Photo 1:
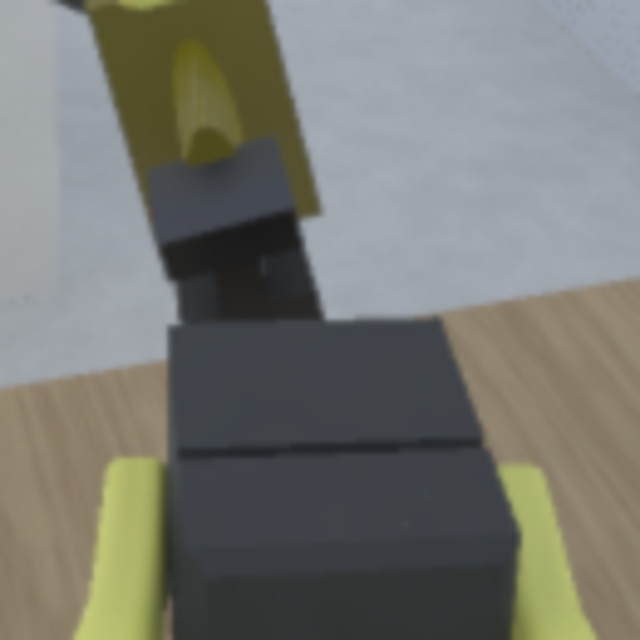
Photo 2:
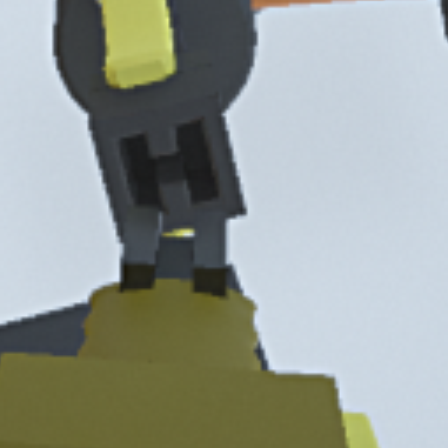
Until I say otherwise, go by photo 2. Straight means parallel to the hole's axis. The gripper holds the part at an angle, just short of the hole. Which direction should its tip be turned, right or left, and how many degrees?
Left, 5 degrees
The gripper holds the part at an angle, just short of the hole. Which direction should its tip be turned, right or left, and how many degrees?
Left, 5 degrees
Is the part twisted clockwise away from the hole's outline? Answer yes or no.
Yes
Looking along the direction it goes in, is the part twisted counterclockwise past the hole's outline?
No.
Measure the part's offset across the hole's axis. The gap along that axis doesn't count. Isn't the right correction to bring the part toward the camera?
Yes
